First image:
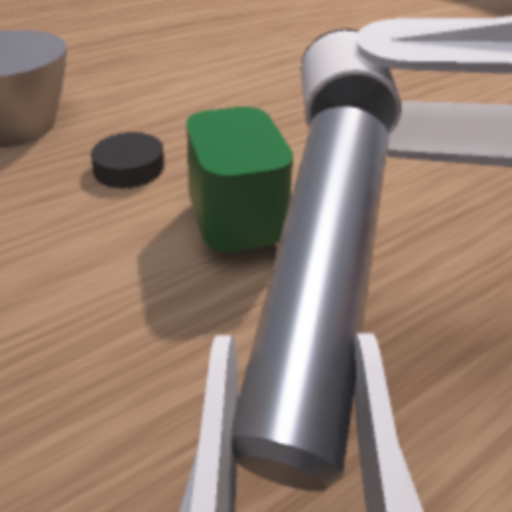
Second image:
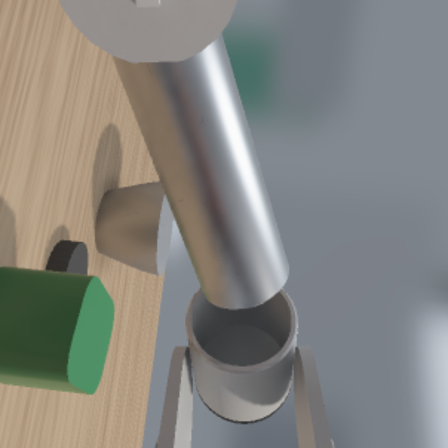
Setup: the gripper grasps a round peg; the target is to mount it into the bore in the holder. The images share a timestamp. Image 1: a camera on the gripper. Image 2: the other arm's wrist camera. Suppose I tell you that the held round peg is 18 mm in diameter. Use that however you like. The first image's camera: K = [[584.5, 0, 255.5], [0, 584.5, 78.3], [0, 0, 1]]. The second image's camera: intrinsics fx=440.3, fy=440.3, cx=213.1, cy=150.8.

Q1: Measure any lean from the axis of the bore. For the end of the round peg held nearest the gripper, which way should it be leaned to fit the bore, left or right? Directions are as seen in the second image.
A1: right
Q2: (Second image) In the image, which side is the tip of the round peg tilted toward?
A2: Right
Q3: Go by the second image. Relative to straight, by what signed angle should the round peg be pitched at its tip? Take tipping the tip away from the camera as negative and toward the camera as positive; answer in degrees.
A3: -15°
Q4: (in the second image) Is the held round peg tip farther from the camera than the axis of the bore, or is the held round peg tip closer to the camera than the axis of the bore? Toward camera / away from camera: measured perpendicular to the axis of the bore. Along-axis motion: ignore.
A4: Farther
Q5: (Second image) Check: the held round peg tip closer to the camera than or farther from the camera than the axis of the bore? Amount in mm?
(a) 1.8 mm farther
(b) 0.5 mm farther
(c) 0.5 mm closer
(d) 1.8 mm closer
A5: a
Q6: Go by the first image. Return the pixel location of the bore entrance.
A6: [353, 112]
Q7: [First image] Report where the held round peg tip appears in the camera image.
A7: [349, 128]
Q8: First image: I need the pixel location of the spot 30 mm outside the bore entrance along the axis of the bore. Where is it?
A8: [370, 193]
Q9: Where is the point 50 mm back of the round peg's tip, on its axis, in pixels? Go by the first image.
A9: [306, 343]
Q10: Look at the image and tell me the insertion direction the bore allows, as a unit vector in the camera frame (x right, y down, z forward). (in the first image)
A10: [0.03, -0.49, 0.87]
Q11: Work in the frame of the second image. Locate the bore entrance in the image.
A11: [241, 316]
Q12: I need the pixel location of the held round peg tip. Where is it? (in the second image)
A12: [247, 283]
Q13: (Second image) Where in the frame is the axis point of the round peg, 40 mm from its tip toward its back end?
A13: [185, 100]
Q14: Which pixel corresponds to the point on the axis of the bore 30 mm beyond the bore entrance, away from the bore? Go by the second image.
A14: [238, 217]
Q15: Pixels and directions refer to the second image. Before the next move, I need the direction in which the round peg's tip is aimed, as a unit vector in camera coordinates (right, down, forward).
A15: [0.29, 0.89, 0.36]
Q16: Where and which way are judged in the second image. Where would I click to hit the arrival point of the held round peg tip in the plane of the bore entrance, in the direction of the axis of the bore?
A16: [247, 308]
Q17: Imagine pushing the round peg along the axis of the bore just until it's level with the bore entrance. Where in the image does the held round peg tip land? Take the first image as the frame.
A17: [345, 107]
